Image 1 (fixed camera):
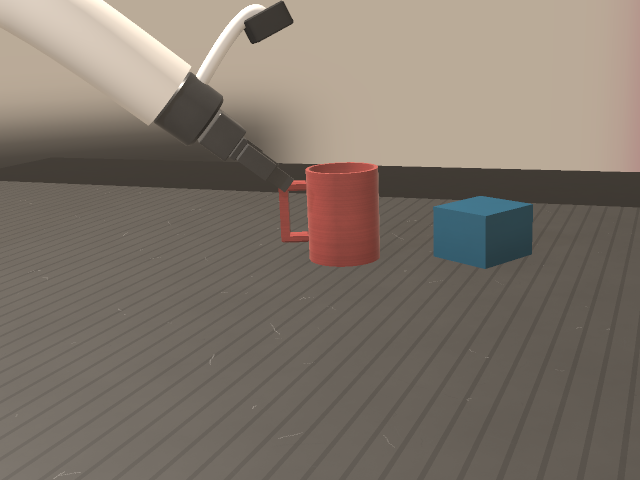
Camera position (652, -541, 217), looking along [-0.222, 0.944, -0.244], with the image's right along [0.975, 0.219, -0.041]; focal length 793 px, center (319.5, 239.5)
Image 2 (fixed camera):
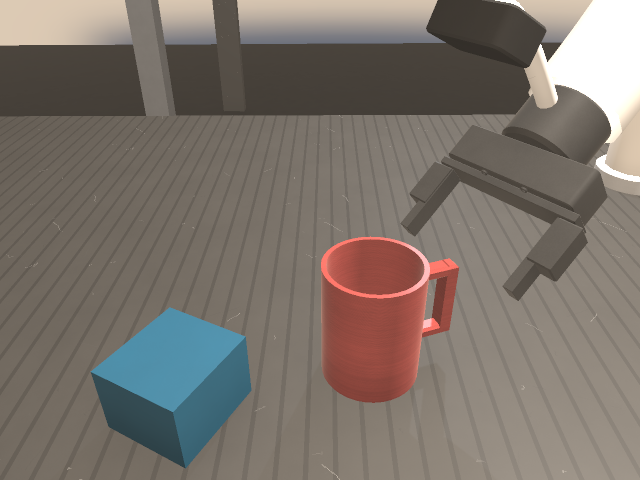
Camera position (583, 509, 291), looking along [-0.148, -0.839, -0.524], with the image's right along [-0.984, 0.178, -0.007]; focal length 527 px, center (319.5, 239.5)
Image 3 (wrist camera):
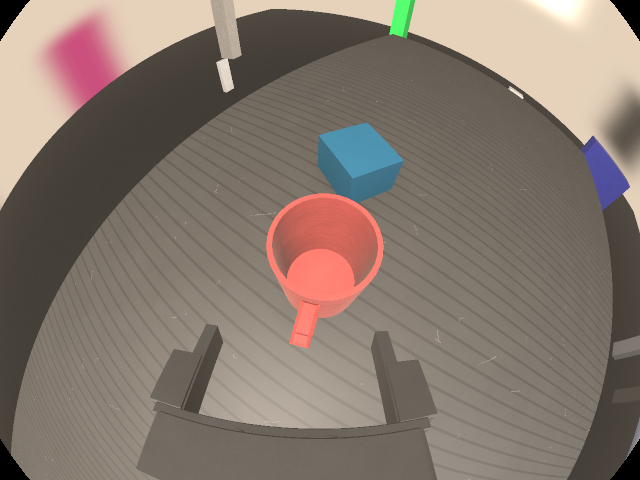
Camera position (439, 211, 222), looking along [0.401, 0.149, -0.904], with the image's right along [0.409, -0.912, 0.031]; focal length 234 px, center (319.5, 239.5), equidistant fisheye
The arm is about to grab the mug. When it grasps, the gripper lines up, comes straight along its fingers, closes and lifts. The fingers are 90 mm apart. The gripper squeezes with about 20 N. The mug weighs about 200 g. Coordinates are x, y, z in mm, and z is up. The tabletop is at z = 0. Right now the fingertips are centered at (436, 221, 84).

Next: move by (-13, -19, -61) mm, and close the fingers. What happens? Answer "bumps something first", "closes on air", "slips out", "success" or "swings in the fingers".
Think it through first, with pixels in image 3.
Open fingertips: (260, 361) and (369, 363)
Their height above the table: 23 mm
Way in: clear.
Between the pads: nothing. They close 15 mm short of it.
Answer: closes on air

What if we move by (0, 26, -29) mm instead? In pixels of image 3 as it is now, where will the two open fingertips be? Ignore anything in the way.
(207, 318) and (329, 326)

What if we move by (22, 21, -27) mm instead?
(224, 295) and (347, 300)

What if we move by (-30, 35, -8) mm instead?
(166, 344) and (297, 362)

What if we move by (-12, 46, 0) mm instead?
(160, 312) and (291, 327)
